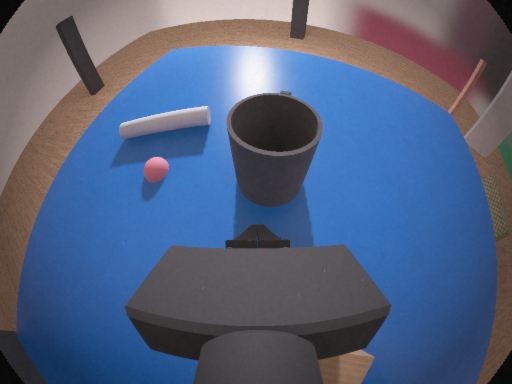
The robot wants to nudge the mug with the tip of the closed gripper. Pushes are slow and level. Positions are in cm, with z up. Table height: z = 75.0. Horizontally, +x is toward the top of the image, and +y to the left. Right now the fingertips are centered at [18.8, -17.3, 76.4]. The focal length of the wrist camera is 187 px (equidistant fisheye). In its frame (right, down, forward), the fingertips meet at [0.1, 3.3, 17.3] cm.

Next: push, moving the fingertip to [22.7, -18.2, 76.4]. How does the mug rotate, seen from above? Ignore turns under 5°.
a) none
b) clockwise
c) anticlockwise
a

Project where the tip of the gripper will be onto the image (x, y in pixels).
[266, 190]

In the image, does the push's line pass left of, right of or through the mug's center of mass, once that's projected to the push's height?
Through it

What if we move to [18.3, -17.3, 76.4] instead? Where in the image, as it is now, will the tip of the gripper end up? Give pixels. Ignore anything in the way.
[257, 232]

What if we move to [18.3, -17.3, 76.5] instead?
[257, 232]
